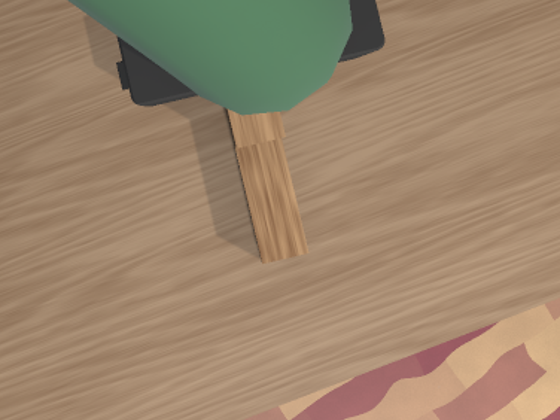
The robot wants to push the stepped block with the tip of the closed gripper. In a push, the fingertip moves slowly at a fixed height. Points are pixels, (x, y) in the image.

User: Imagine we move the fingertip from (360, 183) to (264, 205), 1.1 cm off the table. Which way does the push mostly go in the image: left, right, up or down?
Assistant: left

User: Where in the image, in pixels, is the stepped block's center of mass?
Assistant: (260, 153)

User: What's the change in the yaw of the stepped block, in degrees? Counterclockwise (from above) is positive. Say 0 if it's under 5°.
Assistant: -27
